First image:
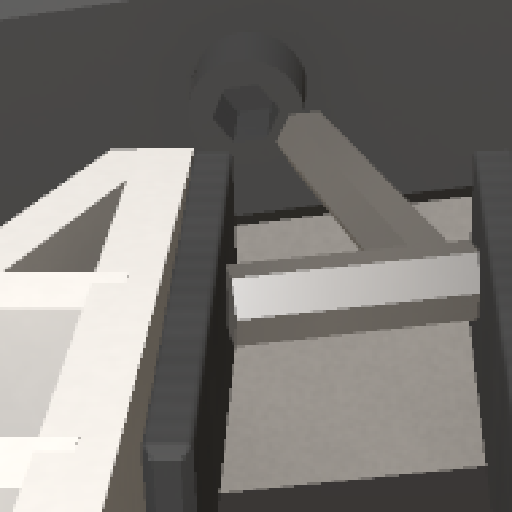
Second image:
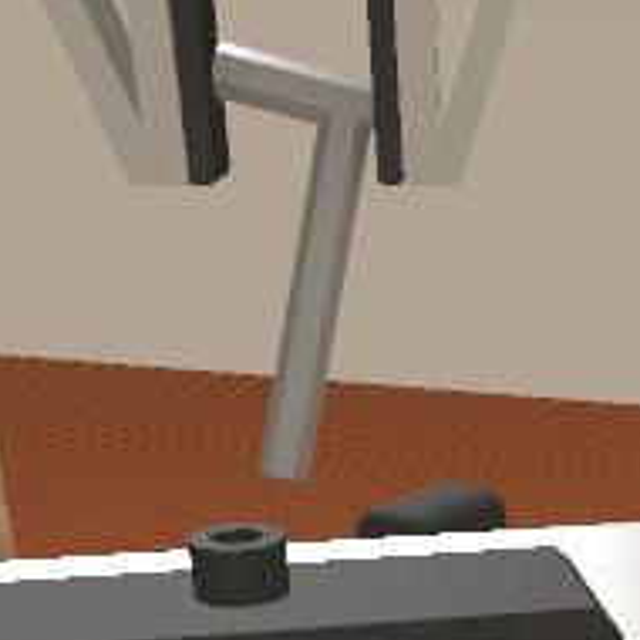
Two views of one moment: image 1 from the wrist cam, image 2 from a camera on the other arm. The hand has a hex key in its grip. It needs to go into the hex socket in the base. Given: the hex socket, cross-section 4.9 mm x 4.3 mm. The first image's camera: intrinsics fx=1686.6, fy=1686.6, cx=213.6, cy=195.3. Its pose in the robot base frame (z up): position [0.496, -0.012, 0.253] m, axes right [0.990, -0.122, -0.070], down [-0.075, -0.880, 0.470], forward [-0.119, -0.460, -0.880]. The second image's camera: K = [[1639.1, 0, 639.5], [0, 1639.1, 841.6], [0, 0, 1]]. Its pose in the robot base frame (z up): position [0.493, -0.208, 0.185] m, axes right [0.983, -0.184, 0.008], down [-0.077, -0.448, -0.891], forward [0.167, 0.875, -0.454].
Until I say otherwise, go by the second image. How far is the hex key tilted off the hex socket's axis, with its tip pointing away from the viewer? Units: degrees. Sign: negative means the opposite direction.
-10
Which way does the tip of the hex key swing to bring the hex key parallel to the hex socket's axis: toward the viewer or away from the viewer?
away
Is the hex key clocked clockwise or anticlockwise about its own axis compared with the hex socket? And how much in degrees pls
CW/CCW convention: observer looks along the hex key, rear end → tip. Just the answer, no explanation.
8° clockwise
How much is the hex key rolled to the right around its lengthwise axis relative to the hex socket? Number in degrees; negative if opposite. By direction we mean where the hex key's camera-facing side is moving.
-8
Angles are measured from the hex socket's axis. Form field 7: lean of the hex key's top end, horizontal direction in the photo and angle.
Right, 15°
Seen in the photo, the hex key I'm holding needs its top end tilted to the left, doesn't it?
Yes
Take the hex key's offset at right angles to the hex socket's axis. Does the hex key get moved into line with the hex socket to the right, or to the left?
left
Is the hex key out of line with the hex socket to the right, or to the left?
right
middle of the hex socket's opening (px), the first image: [245, 113]
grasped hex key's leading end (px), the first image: [305, 137]
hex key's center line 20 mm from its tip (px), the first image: [380, 222]
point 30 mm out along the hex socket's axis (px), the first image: [217, 340]
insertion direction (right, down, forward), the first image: [0.07, -0.47, 0.88]
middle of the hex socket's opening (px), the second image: [236, 536]
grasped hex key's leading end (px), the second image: [282, 478]
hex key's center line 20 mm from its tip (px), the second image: [324, 240]
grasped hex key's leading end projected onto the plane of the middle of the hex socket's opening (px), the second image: [287, 533]
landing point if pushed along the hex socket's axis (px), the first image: [306, 107]
